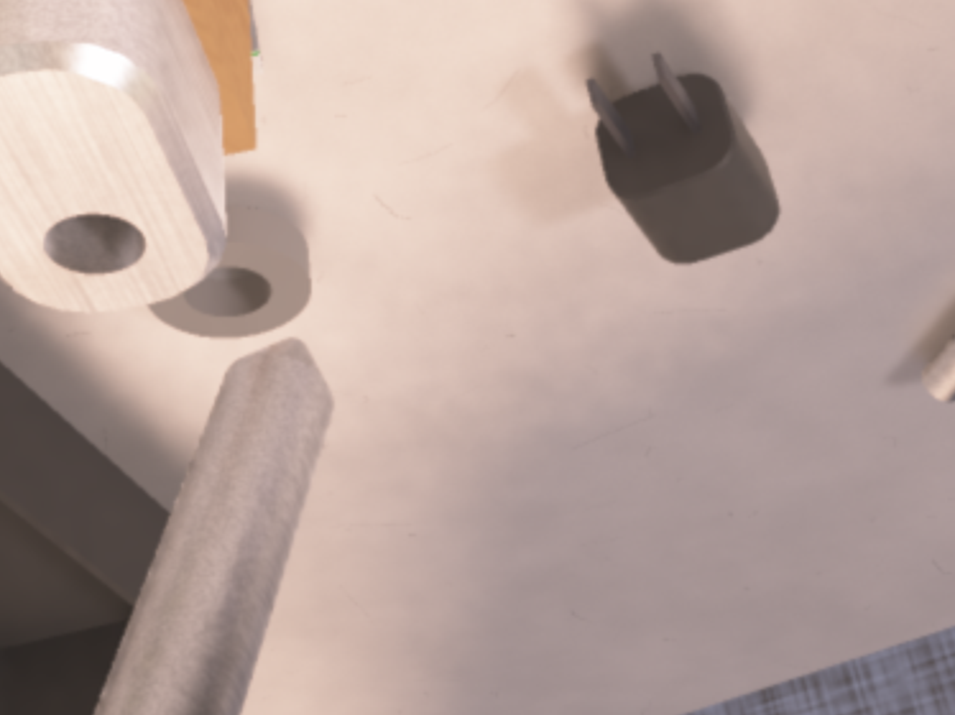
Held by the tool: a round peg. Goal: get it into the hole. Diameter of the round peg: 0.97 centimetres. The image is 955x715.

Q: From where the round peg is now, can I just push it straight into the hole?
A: No. Swing the round peg's back end 17° to the right and 13° further from the camera, pivoting on its leading end. Move the round peg 18.3 mm to the left and 8.5 mm further from the camera. Then slide it straight in.
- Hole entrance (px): (94, 244)
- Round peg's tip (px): (294, 348)
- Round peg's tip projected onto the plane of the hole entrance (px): (283, 188)
